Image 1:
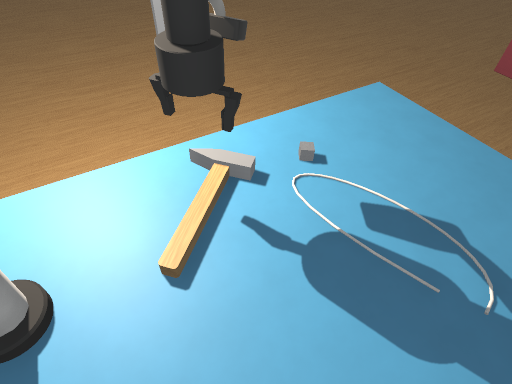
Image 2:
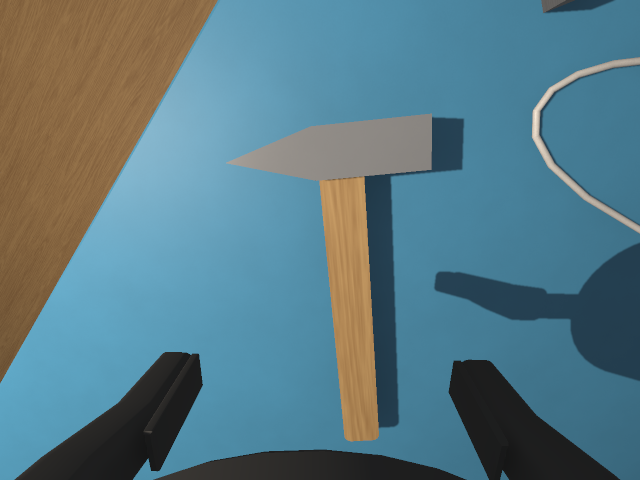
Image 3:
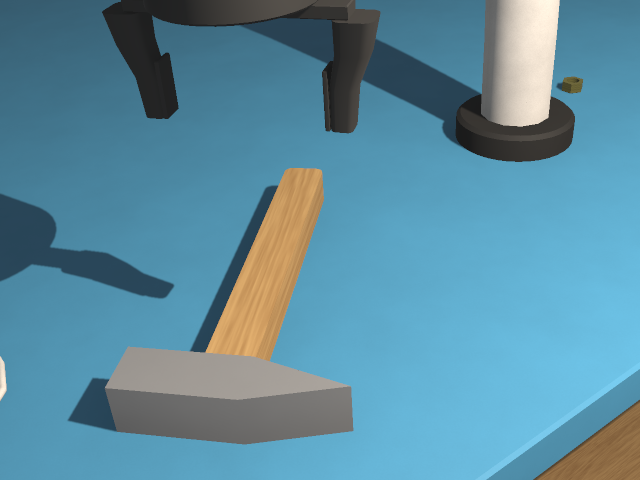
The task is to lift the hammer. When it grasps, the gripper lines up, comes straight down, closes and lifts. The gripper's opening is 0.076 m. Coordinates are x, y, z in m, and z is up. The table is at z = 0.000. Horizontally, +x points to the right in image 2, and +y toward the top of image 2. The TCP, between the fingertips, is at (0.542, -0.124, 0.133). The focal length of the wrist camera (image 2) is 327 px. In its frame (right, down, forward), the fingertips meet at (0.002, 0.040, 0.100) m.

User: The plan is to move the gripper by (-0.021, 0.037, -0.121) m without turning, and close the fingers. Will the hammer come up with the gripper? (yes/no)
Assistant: no

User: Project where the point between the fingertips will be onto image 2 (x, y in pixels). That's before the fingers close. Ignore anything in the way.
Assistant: (294, 189)

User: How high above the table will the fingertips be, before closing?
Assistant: 0.013 m

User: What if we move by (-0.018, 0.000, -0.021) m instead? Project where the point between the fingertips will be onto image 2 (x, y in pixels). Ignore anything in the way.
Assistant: (277, 331)

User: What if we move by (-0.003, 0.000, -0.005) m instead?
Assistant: (316, 361)

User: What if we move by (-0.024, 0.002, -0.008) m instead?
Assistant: (250, 349)

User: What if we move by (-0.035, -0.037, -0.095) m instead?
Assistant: (270, 314)

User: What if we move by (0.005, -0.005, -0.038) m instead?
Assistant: (338, 320)

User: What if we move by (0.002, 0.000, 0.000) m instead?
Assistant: (331, 372)

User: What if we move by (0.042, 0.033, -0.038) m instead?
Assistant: (435, 234)

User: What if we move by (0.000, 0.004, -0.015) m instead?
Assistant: (325, 331)
